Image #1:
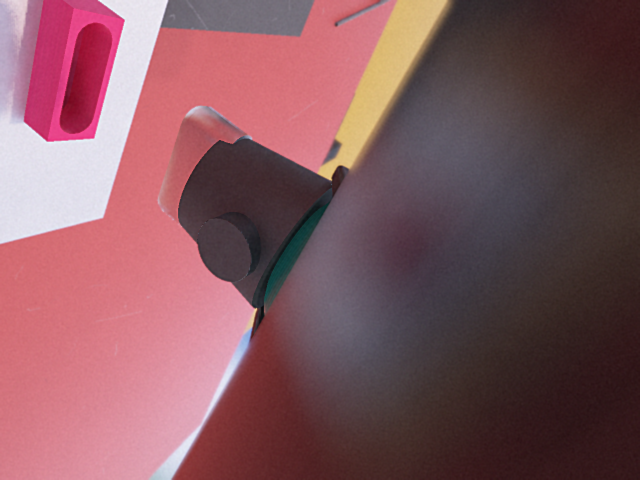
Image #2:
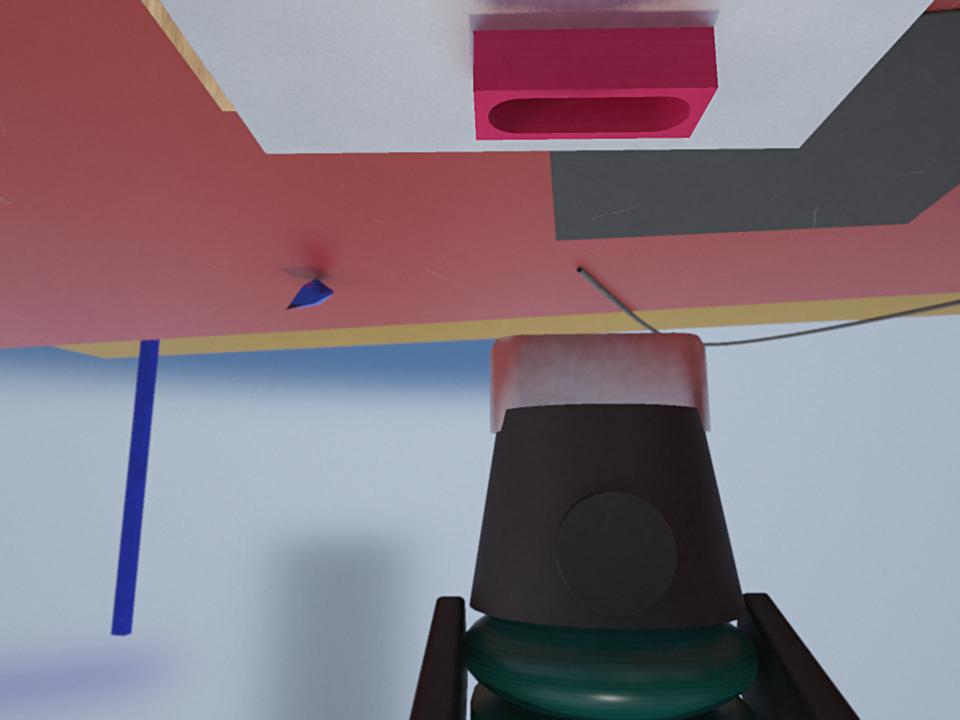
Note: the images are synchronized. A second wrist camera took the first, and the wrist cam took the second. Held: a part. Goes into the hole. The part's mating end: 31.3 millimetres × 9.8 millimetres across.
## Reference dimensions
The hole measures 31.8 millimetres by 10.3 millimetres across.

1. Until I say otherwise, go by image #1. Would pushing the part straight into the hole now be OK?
No. Turn the part 3.4° clockwise, as seen from its tail end. Then slide it straight in.

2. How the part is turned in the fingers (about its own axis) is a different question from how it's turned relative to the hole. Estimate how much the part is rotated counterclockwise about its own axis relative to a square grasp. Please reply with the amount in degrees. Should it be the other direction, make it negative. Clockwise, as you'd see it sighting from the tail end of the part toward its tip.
3.4

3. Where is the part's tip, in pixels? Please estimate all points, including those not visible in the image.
(182, 159)

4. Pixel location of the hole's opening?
(85, 82)

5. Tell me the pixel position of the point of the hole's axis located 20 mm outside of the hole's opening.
(137, 123)

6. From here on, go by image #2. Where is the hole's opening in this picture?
(588, 116)

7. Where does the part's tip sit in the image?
(595, 340)

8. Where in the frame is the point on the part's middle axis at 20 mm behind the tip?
(599, 477)

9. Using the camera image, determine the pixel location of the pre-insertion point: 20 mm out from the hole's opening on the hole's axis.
(592, 235)

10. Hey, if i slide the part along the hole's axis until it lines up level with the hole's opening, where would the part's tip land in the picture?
(588, 116)

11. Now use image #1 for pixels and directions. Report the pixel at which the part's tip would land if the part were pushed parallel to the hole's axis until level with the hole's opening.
(85, 82)
